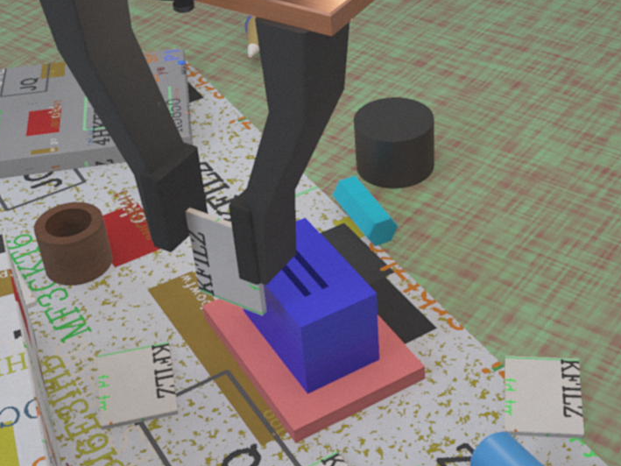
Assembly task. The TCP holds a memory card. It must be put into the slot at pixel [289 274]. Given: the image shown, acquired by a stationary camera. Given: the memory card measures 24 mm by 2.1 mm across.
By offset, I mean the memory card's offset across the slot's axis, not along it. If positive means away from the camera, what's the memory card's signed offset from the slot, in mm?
-9 mm

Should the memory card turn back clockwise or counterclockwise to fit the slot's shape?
clockwise

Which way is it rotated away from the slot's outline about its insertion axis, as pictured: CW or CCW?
CCW

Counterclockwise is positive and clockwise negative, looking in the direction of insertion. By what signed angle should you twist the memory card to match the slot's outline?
-28°

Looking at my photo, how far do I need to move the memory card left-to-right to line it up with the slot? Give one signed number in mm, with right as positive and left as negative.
+19 mm

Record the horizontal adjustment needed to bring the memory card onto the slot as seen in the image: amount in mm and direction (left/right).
19 mm right

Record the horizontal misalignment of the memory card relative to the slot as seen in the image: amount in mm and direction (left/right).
19 mm left
